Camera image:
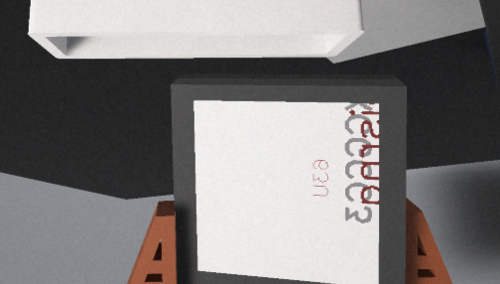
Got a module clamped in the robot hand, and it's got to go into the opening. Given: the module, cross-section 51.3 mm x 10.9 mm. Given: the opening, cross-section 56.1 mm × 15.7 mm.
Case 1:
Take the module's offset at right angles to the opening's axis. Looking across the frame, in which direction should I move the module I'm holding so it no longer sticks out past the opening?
To the left.
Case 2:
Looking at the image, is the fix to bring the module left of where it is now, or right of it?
The fix is to bring it left.
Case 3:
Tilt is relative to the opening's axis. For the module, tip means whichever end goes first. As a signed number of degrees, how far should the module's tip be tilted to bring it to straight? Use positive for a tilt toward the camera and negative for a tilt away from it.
-18.1°
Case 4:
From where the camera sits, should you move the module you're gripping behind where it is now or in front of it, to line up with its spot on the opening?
In front
